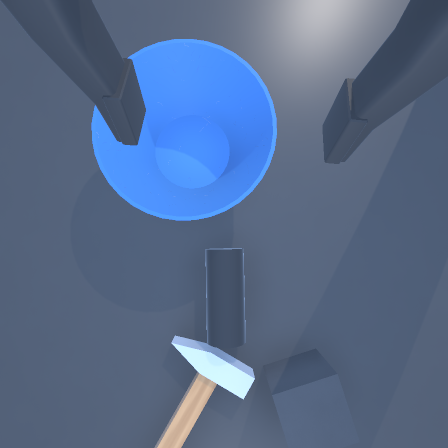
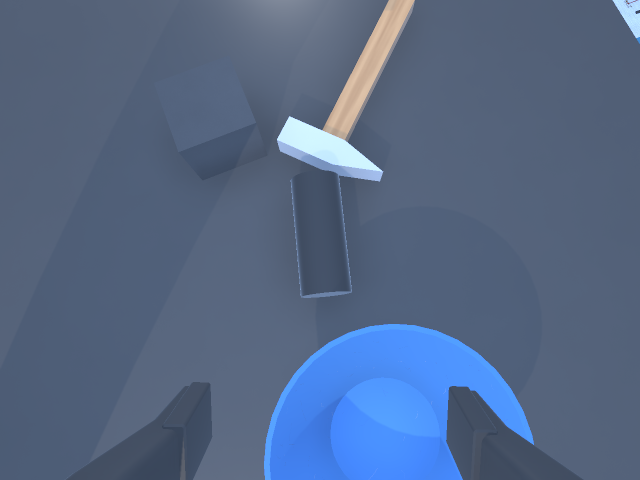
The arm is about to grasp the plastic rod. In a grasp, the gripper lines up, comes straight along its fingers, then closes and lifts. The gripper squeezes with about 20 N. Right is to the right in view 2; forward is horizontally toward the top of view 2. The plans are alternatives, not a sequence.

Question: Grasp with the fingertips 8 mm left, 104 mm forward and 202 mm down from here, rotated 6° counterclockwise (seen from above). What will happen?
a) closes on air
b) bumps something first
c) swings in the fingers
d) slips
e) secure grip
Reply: e

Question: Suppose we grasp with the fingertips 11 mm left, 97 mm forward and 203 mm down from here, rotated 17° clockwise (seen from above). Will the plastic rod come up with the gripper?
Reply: Yes

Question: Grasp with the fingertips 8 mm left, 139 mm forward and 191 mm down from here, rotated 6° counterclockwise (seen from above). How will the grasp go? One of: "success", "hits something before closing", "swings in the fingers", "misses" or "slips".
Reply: success

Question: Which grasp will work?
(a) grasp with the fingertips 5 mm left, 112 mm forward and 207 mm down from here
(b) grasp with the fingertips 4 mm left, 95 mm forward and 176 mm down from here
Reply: (a)

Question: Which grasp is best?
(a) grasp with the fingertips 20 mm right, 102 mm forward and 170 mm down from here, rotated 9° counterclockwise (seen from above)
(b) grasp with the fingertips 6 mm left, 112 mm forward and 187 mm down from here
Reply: (b)

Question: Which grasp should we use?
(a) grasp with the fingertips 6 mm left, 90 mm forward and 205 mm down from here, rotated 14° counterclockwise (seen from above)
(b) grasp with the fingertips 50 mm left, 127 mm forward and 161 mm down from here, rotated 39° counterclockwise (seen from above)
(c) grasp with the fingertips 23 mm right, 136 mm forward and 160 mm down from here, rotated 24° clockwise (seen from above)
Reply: (a)
